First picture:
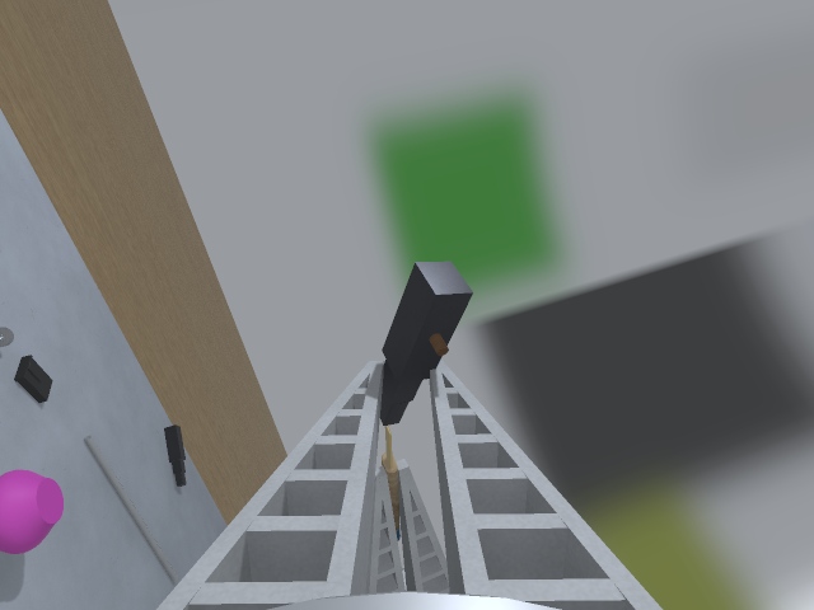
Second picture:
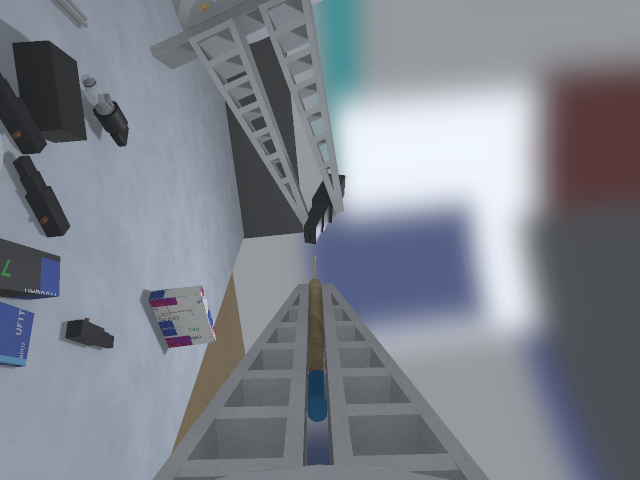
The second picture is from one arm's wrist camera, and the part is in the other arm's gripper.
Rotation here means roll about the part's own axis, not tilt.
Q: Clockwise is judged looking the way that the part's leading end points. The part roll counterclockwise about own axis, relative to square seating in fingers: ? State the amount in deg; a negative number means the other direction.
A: 23

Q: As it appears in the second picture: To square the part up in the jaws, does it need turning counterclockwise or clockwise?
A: Counterclockwise

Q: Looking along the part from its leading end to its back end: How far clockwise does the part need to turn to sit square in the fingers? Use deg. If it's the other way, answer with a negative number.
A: -23
